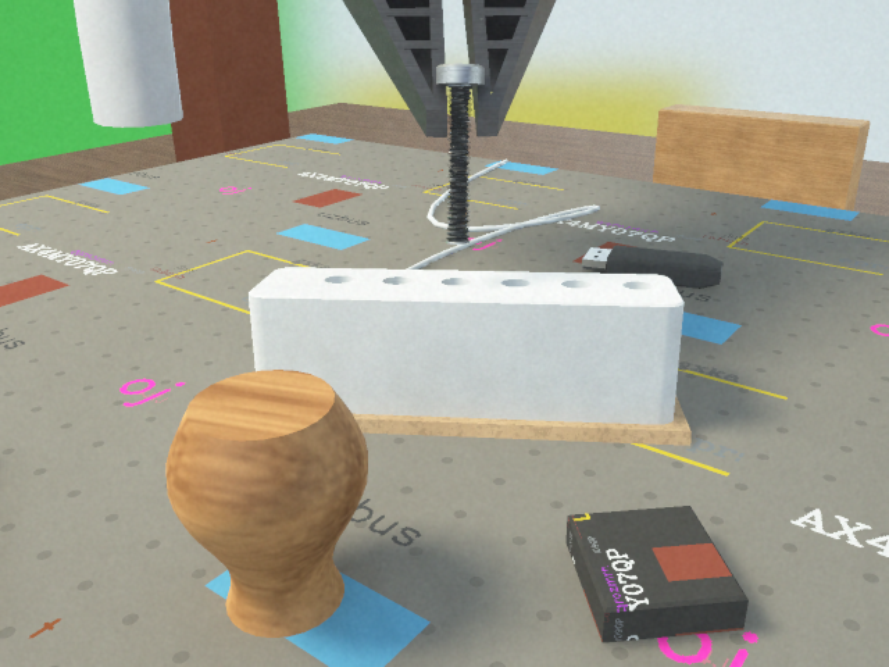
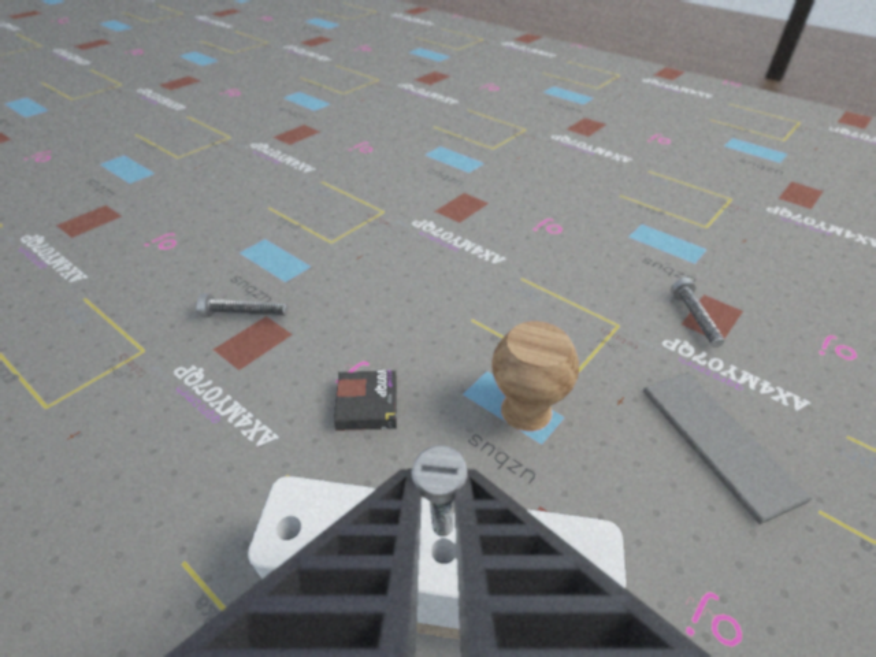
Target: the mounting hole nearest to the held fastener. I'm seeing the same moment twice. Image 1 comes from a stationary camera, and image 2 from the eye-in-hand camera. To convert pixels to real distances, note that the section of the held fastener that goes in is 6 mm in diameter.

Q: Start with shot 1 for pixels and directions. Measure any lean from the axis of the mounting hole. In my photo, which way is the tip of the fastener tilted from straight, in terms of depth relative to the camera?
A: Toward the camera

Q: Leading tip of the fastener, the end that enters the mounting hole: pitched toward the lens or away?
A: Toward the lens

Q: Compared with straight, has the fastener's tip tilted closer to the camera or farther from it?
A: Closer to the camera.

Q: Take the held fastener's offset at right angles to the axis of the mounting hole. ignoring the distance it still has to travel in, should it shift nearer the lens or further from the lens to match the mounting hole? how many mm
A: further from the lens, 2.6 mm

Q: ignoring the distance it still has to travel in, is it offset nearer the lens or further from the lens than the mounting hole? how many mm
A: nearer the lens, 2.6 mm

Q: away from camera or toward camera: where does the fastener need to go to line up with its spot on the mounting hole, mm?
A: away from camera, 2.6 mm
